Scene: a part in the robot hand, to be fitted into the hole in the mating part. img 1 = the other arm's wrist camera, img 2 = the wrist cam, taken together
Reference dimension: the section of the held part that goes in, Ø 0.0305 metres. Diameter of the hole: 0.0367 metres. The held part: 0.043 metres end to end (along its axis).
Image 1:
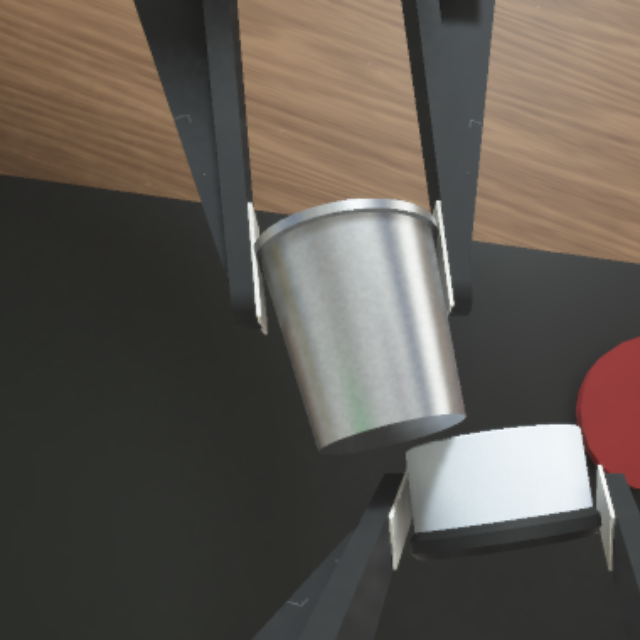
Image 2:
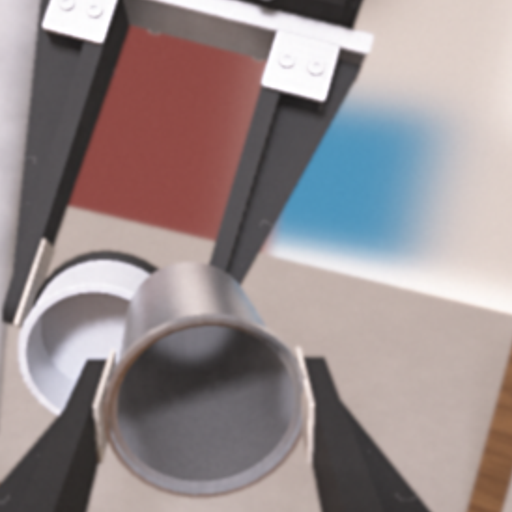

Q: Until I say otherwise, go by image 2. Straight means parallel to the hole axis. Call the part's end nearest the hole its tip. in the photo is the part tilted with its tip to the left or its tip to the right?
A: left

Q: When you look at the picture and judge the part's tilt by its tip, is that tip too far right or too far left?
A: The tip is too far left.

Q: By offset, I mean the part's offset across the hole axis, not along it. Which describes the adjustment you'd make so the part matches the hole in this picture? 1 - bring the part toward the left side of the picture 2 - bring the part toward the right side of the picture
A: 1

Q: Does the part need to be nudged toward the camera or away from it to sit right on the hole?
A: Away from it

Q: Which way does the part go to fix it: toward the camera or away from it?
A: Away from the camera, 17 mm.
